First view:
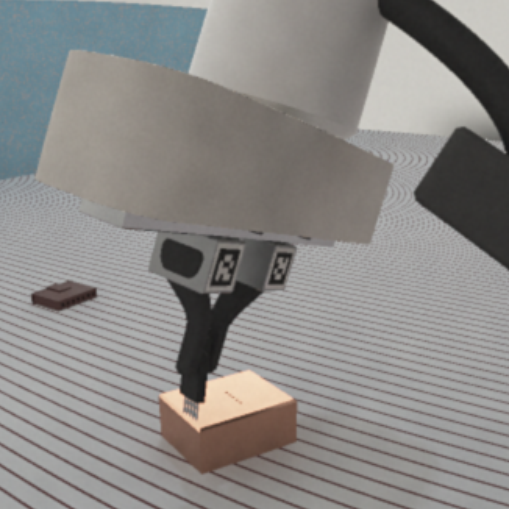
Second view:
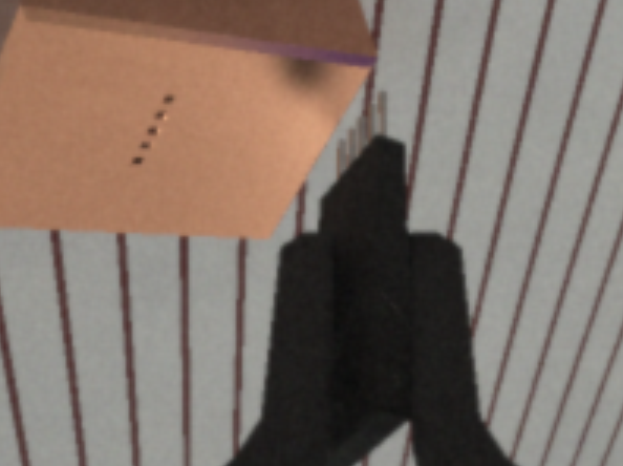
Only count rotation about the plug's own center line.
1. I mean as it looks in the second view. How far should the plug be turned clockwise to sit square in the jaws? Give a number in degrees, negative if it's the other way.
-29
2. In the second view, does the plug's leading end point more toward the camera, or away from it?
away
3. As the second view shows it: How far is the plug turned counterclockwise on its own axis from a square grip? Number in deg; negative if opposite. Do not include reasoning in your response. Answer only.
-29
